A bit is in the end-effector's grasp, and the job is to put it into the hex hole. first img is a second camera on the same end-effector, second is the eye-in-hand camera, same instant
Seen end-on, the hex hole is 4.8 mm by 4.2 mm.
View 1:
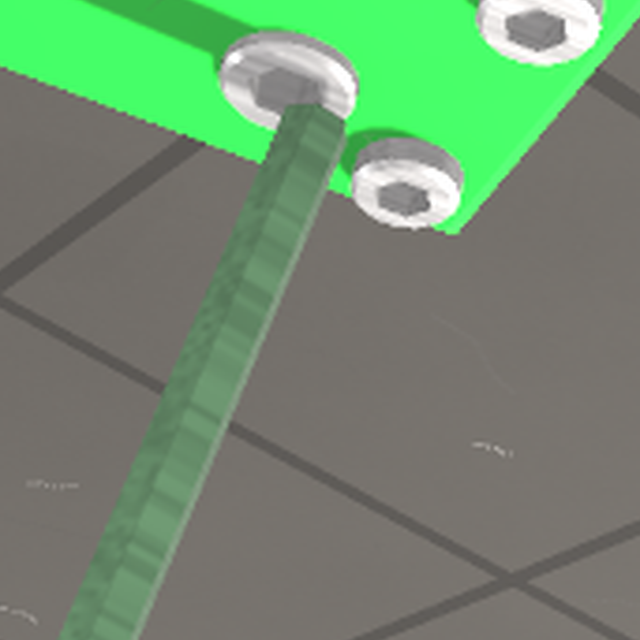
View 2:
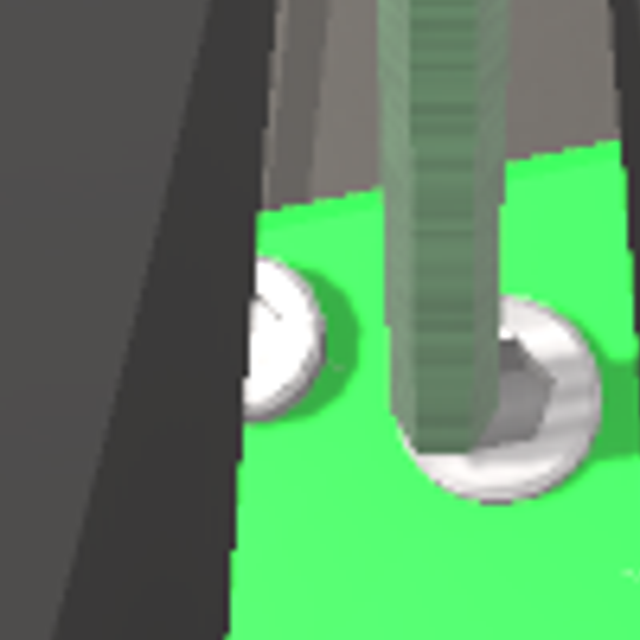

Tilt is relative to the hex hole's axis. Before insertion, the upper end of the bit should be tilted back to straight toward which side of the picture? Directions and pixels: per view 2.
Left

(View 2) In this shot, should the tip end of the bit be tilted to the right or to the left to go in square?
It should be tilted to the right.

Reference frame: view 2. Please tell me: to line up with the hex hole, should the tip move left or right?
right

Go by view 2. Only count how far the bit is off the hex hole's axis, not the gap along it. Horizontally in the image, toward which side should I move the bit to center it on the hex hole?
The right.

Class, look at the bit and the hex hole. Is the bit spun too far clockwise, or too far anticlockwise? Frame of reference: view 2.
clockwise

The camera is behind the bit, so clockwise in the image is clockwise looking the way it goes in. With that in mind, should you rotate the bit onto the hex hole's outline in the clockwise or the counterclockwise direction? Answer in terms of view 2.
Rotate it in the counterclockwise direction.

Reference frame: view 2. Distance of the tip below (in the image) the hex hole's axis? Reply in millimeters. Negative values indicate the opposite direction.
+1.0

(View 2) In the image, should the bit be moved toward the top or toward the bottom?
Top

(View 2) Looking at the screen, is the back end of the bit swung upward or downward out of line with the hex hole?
upward

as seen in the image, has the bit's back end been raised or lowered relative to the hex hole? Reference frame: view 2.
it's been raised.
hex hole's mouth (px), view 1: [285, 93]
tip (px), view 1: [317, 120]
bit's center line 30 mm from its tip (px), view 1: [130, 564]
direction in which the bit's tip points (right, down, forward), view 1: [0.38, -0.90, 0.23]
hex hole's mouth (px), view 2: [496, 393]
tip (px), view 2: [443, 410]
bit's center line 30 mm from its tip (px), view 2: [443, 68]
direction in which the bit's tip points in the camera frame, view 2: [0.00, 0.55, 0.84]
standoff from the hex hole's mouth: 1.5 mm
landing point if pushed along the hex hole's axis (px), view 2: [446, 419]
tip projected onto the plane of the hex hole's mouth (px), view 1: [322, 100]
